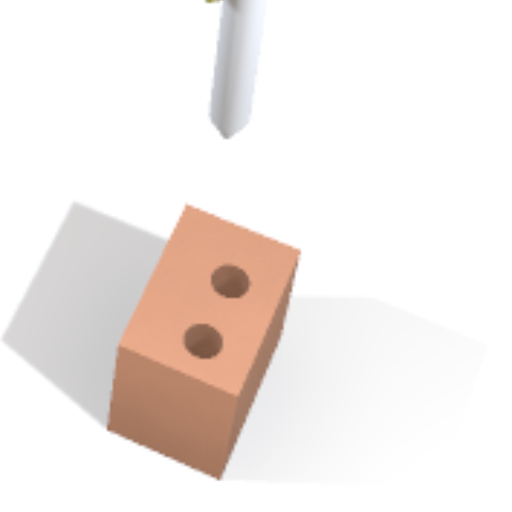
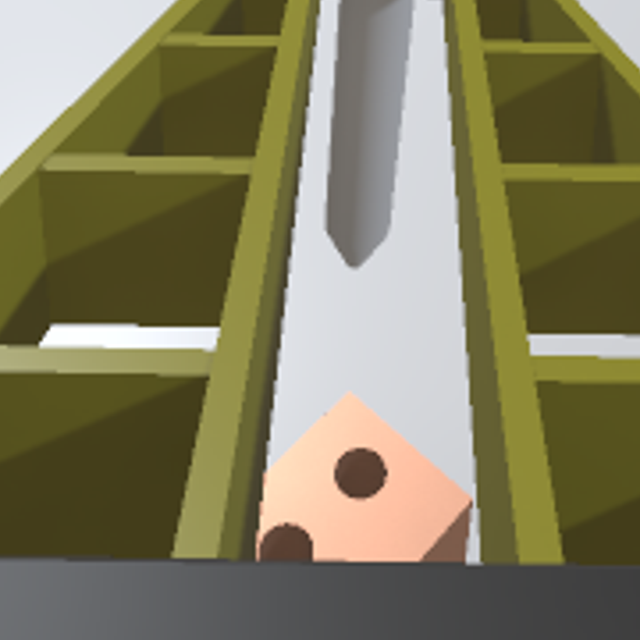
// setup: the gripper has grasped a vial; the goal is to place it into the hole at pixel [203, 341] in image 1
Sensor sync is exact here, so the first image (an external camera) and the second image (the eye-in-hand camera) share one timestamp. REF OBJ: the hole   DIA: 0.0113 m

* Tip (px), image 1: (226, 134)
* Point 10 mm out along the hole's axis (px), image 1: (206, 322)
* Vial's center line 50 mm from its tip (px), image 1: (242, 22)
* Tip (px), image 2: (354, 262)
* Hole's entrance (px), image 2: (360, 473)
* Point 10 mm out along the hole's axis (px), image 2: (360, 449)
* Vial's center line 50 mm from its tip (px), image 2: (373, 35)
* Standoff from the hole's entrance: 86.8 mm
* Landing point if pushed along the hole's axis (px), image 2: (354, 515)
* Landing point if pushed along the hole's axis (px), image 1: (195, 313)
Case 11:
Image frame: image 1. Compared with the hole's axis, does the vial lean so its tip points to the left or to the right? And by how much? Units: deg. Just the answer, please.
Right, 1°
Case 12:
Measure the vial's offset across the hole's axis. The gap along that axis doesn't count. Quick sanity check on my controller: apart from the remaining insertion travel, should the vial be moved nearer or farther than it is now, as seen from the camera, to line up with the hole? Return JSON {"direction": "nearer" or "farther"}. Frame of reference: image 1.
{"direction": "nearer"}
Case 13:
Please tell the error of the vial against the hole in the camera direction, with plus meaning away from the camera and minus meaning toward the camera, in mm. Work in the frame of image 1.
+8.4 mm
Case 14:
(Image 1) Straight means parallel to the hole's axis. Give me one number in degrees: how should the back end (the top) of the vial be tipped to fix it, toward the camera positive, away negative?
-4°
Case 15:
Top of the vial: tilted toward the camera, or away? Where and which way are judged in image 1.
Toward
